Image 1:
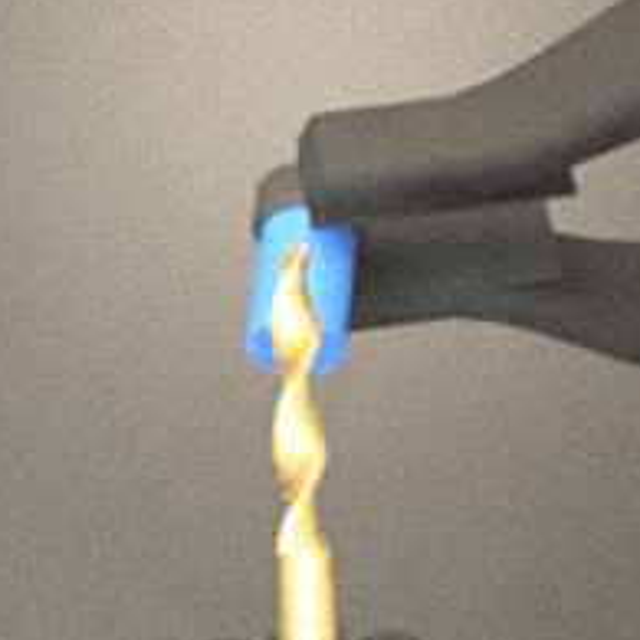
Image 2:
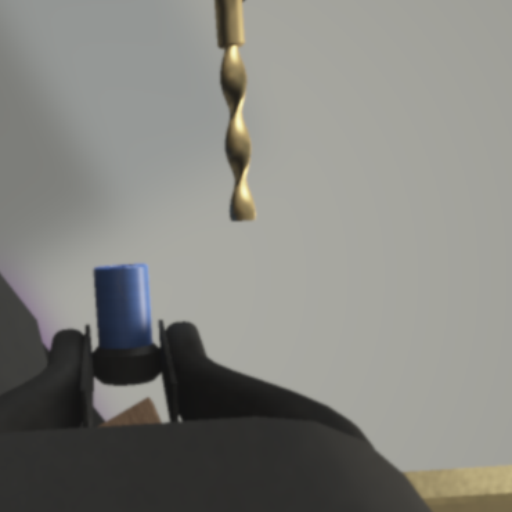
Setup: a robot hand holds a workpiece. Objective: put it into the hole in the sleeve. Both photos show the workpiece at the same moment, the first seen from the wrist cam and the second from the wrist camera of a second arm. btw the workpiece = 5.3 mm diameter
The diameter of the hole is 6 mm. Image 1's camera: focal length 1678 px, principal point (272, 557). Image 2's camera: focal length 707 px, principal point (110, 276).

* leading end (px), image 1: (294, 260)
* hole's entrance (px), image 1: (296, 349)
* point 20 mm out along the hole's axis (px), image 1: (278, 495)
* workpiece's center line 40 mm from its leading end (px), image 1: (307, 617)
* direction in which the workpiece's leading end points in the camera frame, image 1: [-0.02, -0.89, 0.46]
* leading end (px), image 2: (243, 220)
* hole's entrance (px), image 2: (120, 265)
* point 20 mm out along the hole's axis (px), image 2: (113, 169)
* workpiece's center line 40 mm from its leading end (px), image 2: (229, 15)
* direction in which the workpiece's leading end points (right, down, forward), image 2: [0.10, 0.98, 0.18]
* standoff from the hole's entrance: 7.7 mm
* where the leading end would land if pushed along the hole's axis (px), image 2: (245, 257)
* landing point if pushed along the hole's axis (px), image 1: (302, 201)
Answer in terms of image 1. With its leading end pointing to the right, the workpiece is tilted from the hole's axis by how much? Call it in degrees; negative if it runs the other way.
-7.3
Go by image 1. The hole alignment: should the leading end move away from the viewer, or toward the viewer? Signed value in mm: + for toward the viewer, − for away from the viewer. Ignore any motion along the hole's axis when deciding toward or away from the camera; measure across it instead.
-25.6
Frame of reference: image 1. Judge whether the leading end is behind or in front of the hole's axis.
in front
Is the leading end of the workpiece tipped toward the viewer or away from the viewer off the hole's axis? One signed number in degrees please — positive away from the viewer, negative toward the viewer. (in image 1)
-1.1
